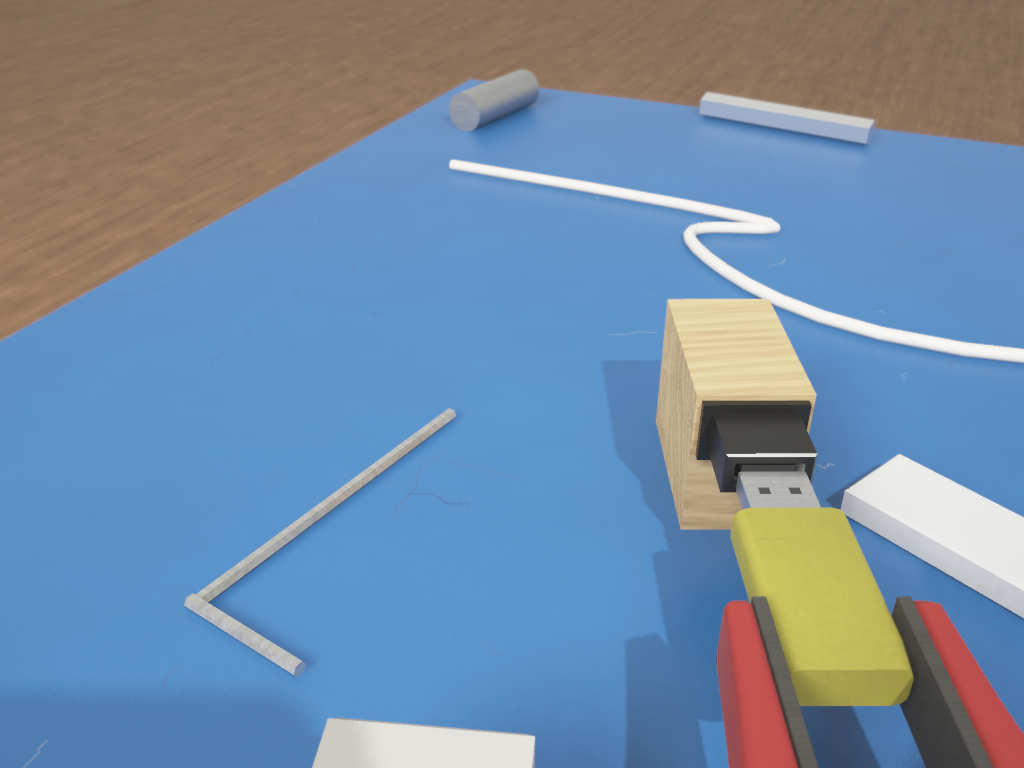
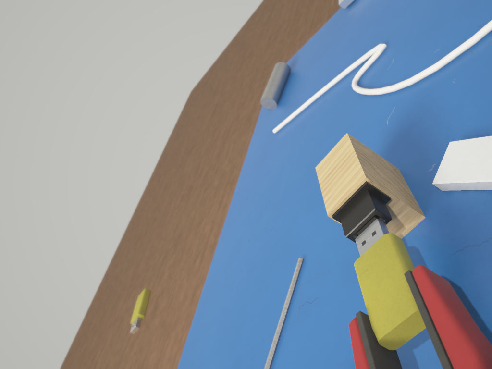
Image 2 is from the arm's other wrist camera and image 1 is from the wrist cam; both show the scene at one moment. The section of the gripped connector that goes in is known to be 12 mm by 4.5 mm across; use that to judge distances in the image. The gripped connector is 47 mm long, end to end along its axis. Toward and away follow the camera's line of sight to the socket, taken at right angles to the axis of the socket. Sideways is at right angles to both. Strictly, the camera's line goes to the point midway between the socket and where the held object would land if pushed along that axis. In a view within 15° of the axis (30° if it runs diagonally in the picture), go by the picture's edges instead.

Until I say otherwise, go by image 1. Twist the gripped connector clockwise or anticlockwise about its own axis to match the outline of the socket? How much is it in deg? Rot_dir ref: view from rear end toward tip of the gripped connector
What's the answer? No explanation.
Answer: 0.0°

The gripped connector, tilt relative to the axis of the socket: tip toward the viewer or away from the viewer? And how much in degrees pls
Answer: 0.3° away
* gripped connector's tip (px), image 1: (770, 480)
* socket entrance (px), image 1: (768, 474)
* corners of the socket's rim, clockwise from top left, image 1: (735, 463), (805, 463), (801, 485), (732, 485)
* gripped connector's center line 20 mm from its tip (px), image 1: (798, 557)
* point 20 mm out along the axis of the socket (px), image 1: (796, 550)
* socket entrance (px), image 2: (368, 228)
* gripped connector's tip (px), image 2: (370, 231)
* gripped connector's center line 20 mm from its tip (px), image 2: (383, 268)
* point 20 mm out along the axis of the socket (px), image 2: (381, 264)
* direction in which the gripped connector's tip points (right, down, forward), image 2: [0.00, -0.53, 0.85]
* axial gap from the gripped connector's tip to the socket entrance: 1.5 mm
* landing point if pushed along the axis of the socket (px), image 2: (369, 228)
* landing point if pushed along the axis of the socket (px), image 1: (768, 475)
